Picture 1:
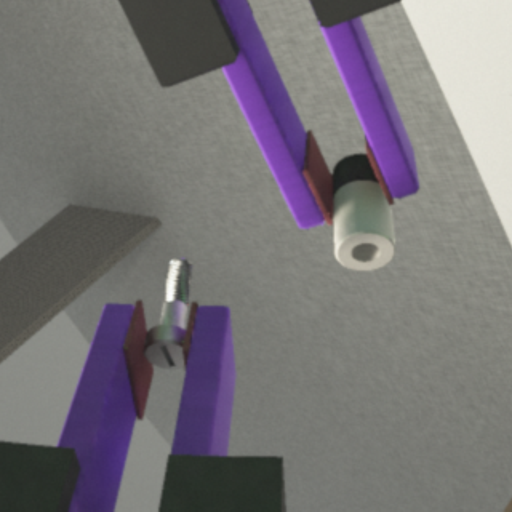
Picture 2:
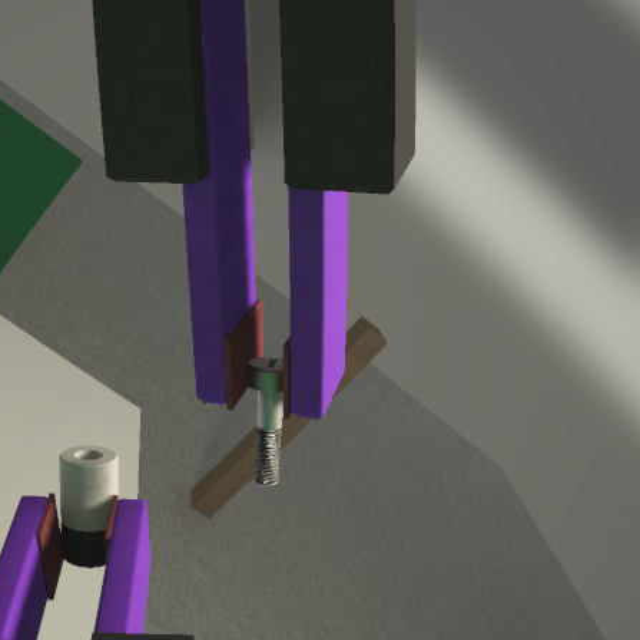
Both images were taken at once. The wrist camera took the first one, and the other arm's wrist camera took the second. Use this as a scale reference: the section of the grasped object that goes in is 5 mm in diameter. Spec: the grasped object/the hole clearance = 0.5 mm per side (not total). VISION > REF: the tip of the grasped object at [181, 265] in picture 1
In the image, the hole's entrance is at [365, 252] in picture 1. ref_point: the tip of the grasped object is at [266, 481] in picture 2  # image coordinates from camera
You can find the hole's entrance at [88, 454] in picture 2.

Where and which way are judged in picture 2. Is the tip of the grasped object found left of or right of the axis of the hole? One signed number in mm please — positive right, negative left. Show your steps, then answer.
Tip at [266, 481], hole at [88, 454]
Gap along the axis ≈ 0.7 mm
Pushed straight in, it lands at [265, 484]
Its miss has a component of 178.7 px right
Scale that way ≈ 4.96 px/mm
Offset = 178.7 / 4.96 = 36.0 mm
Final answer: 36.0
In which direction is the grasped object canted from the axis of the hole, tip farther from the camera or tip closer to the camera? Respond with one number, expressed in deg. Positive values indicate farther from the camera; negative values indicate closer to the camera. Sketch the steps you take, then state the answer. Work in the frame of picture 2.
Tip at [266, 481]
20 mm back along its center line: [271, 383]
If it were straight, that would be at [273, 382]
The difference has a component of 1.8 px closer to the camera
At about 1.49 px/mm, that's 1.8 / 1.49 = 1.2 mm
Its tail end leans asin(1.2 / 20) = 3° that way, so its tip points farther from the camera
Final answer: 3
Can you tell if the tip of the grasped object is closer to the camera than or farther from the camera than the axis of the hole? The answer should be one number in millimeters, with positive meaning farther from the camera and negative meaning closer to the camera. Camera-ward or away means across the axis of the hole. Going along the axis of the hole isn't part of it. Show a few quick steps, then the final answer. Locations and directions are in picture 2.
Picture 2: tip at [266, 481], hole at [88, 454]
Picture 1: tip at [181, 265], hole at [365, 252]
Let g be the gap along the axis, d the offset away from picture 2's camera, and s the offset to the right in picture 2
s ≈ 36.0 mm
In picture 2 it looks -5.3 mm out along the axis: 0.94 g + 0.35 d - 0.04 s = -5.3
In picture 1 it looks 0.6 mm out along the axis: 0.76 g + 0.61 d + 0.22 s = 0.6
Solving: g = 0.7 mm, d = -12.8 mm
Final answer: -12.8
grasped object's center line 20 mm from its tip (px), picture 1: [170, 340]
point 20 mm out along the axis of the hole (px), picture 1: [371, 332]
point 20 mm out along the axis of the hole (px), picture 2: [89, 362]
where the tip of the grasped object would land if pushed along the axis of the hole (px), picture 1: [182, 263]
